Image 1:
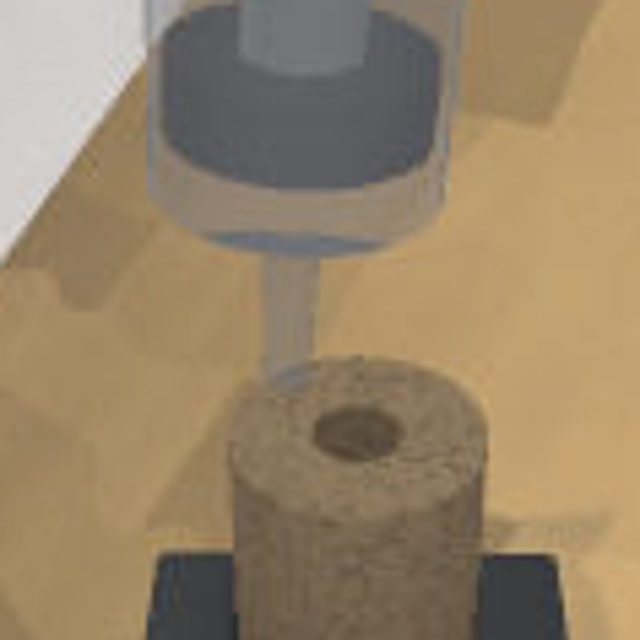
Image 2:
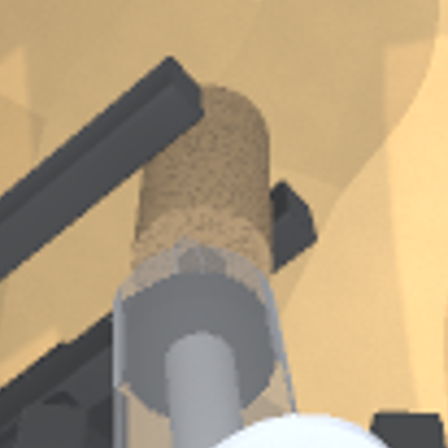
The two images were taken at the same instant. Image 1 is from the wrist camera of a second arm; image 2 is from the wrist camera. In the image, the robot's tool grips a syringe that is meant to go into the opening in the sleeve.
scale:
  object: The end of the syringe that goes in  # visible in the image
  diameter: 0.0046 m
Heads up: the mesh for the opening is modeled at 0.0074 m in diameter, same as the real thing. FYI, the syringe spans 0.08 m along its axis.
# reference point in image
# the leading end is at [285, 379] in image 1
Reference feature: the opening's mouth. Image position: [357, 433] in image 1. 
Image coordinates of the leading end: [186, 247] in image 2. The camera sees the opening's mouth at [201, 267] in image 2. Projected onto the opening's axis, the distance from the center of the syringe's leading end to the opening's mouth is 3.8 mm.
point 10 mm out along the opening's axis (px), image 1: [358, 333]
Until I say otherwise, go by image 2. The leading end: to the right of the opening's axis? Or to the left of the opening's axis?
left
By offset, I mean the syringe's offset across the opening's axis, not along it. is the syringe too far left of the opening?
yes
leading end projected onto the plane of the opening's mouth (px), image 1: [286, 416]
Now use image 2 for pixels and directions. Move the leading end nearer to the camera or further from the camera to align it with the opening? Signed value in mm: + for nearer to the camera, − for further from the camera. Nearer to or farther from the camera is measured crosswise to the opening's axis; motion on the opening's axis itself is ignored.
-6
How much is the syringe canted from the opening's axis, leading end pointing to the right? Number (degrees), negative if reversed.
-5
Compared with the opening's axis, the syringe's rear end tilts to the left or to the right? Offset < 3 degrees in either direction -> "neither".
right
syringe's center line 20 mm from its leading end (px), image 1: [297, 153]
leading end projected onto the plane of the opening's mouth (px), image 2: [187, 233]
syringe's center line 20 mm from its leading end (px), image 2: [195, 325]
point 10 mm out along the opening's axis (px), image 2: [200, 304]
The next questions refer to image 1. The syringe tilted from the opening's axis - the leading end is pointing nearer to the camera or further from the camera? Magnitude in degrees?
4 degrees nearer
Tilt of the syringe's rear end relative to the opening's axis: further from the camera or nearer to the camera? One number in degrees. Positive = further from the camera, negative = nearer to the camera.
4
